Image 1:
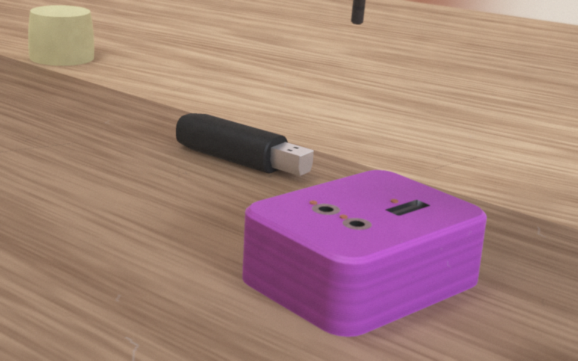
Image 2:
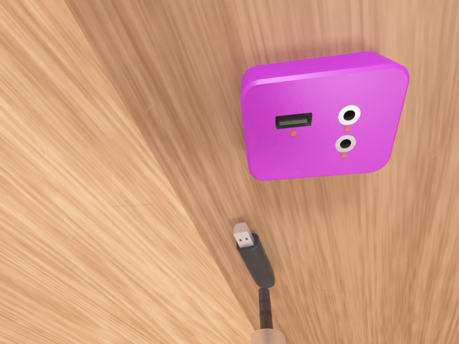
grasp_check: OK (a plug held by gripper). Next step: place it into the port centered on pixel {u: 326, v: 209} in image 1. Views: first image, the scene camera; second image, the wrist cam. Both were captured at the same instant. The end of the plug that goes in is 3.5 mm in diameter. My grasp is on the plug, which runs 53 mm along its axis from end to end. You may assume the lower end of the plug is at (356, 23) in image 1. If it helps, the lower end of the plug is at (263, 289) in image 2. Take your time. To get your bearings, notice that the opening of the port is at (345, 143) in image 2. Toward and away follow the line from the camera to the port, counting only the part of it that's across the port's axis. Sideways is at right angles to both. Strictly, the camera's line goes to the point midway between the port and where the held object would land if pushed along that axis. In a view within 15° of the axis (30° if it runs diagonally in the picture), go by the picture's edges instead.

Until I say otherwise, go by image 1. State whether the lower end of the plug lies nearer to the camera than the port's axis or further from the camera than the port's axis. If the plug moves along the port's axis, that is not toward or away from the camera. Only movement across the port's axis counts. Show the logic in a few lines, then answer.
Image 1: leading end at (356, 23), port at (326, 209)
Image 2: leading end at (263, 289), port at (345, 143)
Let g be the gap along the axis, d the offset away from image 1's camera, and s the offset to the right in image 1
s ≈ 4.3 mm
In image 1 it looks 52.4 mm out along the axis: 0.92 g + 0.38 d = 52.4
In image 2 it looks -42.3 mm across the axis (right is positive): -0.97 d - 0.22 s = -42.3
Solving: g = 39.3 mm, d = 42.6 mm
So: Further
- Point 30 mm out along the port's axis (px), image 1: (334, 94)
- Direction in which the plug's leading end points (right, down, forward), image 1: [-0.08, 0.91, 0.40]
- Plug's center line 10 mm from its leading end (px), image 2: (266, 322)
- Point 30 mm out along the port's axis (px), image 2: (380, 198)
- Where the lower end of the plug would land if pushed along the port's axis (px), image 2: (258, 204)
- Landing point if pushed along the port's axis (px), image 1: (346, 155)
